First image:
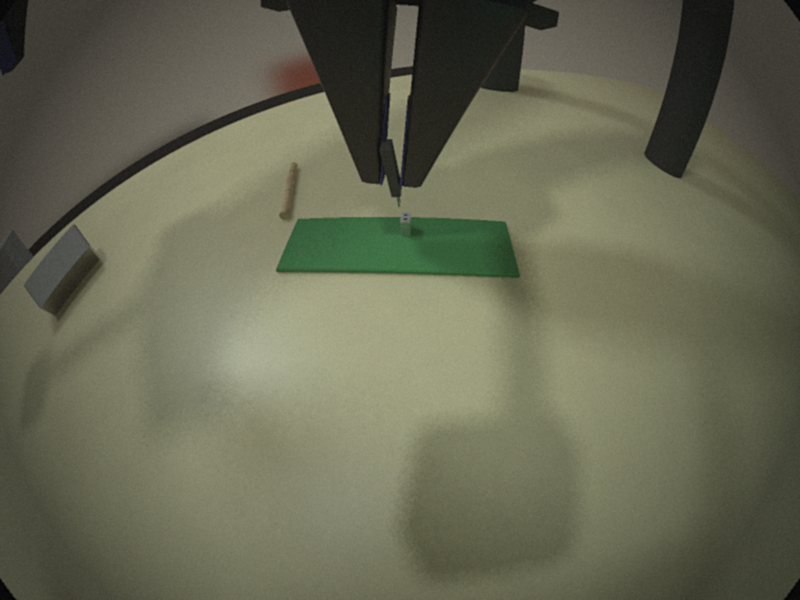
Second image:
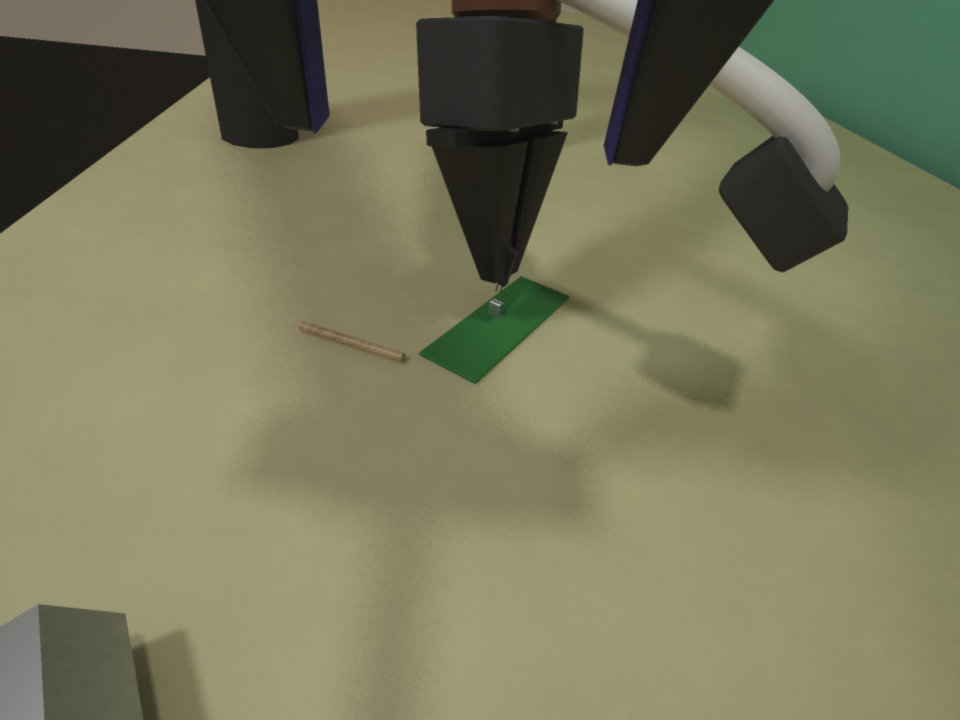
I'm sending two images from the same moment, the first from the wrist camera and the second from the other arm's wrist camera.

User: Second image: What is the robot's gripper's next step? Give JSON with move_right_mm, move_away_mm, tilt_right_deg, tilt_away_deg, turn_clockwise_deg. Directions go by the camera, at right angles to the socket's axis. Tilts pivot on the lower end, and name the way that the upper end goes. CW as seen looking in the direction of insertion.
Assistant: {"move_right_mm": 0.3, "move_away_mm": 2.3, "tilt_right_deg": -7, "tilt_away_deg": 11, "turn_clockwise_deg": -1}
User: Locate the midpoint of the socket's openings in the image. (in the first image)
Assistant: (405, 216)
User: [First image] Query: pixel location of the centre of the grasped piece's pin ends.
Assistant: (399, 204)
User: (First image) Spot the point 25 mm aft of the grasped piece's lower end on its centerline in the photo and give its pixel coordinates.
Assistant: (388, 153)
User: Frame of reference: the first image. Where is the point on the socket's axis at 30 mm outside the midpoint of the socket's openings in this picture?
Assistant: (404, 149)
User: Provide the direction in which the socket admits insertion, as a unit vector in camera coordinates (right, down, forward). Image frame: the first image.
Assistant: [0.03, 0.59, 0.81]
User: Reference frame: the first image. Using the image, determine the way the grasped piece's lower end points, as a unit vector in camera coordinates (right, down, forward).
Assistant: [0.15, 0.42, 0.89]
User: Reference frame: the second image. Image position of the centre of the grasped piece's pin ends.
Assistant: (497, 292)
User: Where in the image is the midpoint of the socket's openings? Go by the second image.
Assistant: (496, 301)
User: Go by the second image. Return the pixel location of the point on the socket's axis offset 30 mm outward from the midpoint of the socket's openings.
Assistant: (504, 249)
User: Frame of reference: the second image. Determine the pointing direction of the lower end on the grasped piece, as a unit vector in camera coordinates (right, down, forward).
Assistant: [-0.20, 0.62, 0.76]
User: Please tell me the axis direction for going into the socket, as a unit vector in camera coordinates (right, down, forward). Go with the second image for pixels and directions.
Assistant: [-0.10, 0.77, 0.63]
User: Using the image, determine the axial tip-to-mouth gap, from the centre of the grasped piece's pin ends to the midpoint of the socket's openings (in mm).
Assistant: 6.9 mm
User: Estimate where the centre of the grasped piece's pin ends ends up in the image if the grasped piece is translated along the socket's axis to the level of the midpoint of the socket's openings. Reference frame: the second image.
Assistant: (496, 303)
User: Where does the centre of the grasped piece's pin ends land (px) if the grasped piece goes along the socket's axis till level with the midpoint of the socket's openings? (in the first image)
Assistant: (400, 218)
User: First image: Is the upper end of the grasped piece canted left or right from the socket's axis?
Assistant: Left
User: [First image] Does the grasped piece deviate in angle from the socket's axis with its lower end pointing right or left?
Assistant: Right
